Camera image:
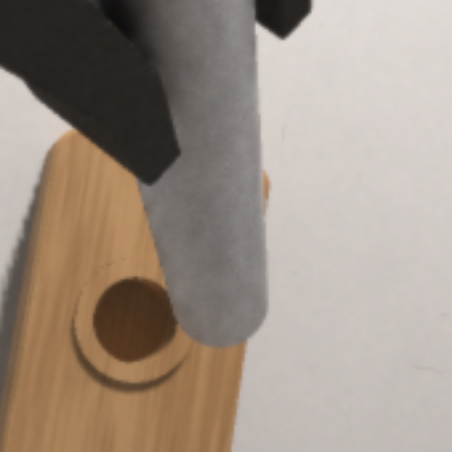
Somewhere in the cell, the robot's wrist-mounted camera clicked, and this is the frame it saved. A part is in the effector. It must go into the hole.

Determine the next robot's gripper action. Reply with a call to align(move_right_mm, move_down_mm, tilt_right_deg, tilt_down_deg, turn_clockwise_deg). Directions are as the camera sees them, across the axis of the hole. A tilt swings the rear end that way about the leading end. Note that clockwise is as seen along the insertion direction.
align(-0.7, 2.1, 16, 14, 0)
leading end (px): (220, 300)
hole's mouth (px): (135, 320)
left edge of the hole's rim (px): (93, 319)
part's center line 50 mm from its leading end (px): (203, 197)
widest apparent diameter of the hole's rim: 87 px
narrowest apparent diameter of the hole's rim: 84 px
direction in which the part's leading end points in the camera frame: [0.04, 0.40, 0.92]
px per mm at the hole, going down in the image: 4.7
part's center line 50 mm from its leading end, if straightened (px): (309, 288)
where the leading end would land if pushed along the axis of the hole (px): (139, 310)
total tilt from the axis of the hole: 21 deg
